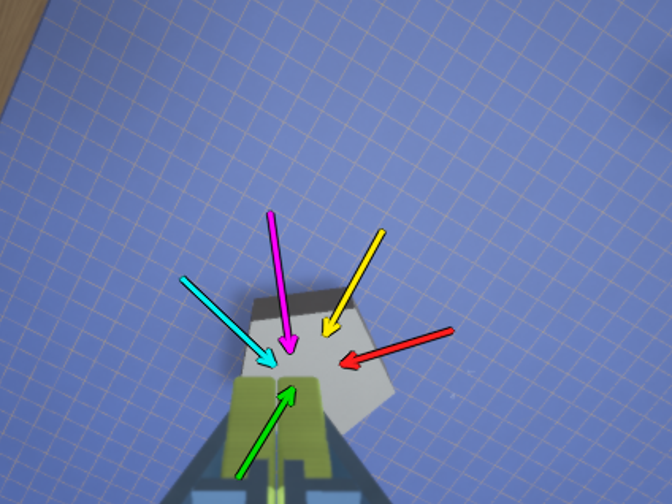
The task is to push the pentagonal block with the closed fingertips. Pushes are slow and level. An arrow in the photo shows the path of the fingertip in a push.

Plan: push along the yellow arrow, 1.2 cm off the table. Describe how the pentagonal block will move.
It slides along with almost no turn.
